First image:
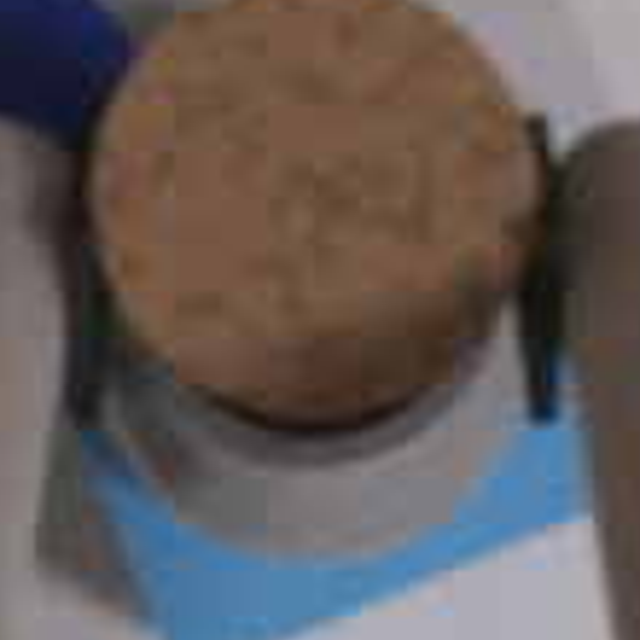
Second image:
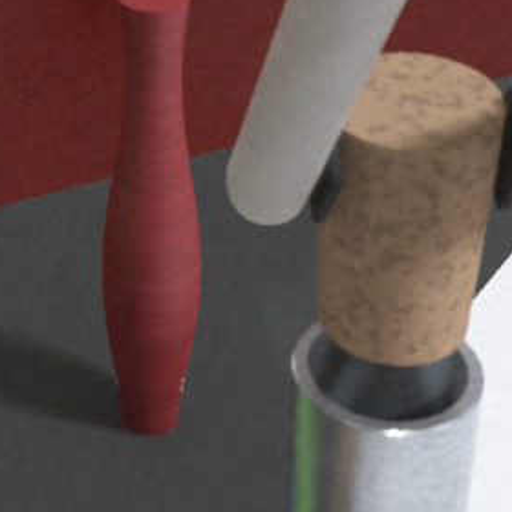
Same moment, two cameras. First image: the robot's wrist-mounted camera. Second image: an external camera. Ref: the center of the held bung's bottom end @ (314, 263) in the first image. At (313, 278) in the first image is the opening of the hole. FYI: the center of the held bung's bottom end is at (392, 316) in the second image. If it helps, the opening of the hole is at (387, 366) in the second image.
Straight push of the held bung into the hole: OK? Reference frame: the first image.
Yes. It's lined up and straight, so slide it straight in.
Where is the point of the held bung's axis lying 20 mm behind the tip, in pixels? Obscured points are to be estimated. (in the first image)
(314, 226)
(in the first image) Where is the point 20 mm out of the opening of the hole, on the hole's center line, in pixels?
(312, 245)
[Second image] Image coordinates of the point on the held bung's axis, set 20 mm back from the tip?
(403, 193)
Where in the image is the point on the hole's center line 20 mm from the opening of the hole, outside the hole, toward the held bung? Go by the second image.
(398, 247)
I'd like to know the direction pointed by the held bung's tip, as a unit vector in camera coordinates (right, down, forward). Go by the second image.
[0.03, 0.87, 0.49]
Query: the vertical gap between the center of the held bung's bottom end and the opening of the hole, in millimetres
8.6
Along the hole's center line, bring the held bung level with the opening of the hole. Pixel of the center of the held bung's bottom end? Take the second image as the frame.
(387, 365)
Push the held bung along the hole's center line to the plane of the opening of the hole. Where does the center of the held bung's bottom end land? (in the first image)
(314, 277)
